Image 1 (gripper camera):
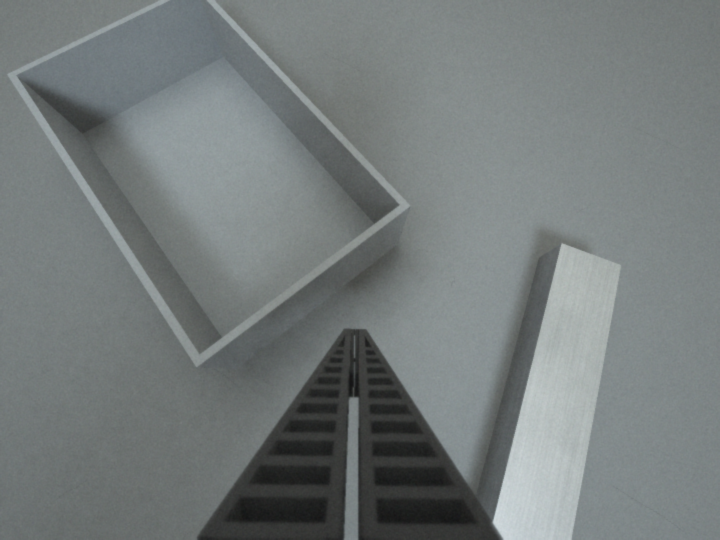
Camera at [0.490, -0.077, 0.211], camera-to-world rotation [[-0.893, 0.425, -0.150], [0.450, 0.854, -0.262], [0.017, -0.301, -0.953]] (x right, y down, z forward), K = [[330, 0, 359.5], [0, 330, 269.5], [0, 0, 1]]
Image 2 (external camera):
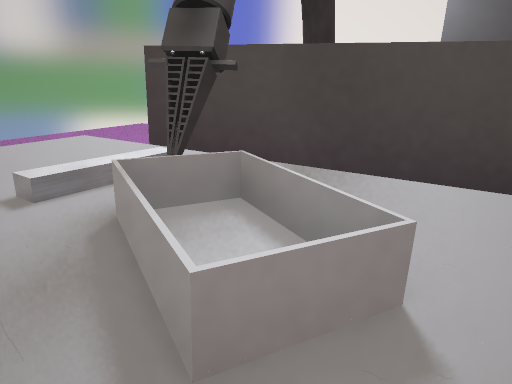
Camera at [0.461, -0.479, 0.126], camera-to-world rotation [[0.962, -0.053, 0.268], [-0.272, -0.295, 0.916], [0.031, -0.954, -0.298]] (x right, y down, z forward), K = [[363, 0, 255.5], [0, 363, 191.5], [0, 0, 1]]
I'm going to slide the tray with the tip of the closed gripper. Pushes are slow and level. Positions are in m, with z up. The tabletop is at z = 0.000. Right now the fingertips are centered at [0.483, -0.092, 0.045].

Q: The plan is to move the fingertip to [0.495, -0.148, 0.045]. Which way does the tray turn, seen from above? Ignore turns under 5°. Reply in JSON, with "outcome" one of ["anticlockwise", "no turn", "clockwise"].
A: {"outcome": "no turn"}

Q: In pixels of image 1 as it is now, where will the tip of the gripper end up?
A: [288, 253]

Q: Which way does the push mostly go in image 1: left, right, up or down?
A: up

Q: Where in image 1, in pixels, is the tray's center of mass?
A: [221, 172]
